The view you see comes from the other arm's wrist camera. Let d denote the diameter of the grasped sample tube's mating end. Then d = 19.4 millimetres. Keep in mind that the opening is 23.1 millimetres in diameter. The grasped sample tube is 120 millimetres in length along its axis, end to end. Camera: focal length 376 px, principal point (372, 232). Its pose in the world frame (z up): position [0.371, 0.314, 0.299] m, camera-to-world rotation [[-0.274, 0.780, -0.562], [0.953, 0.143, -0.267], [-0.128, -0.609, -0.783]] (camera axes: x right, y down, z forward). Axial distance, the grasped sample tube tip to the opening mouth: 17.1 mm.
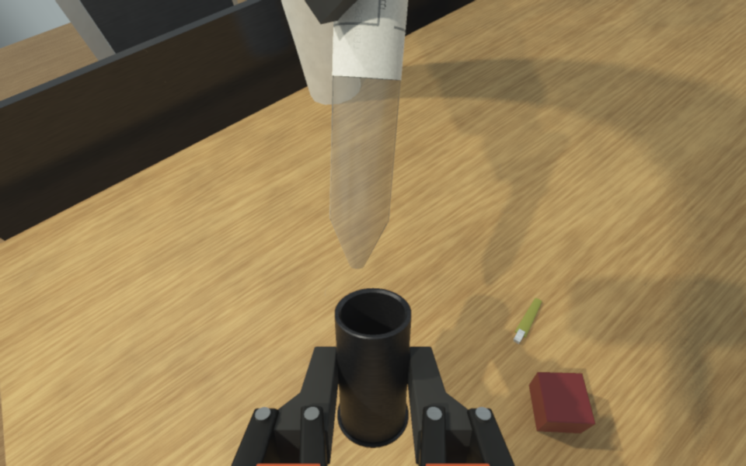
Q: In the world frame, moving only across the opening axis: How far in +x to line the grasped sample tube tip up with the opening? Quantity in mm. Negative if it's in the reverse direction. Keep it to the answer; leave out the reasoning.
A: 0.9
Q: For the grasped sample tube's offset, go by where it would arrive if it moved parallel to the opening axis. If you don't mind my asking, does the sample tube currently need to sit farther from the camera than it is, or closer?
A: closer
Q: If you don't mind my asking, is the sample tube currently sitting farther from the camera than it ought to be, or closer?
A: farther
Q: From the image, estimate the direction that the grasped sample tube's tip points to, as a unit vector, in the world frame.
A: [0.53, -0.03, -0.84]
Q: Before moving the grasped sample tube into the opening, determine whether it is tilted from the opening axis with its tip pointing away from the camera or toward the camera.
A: toward
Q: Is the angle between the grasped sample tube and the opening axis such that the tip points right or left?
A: left
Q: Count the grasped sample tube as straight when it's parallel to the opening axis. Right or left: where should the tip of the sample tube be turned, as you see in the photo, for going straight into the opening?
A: right
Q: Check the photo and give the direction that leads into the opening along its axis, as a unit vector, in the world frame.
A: [0.42, 0.00, -0.91]
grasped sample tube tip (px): (356, 265)
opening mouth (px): (373, 310)
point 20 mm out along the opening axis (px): (373, 263)
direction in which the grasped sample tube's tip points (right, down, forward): [-0.06, 0.93, 0.37]
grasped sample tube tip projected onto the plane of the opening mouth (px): (357, 305)
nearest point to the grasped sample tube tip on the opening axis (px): (373, 270)
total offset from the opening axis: 6.1 mm
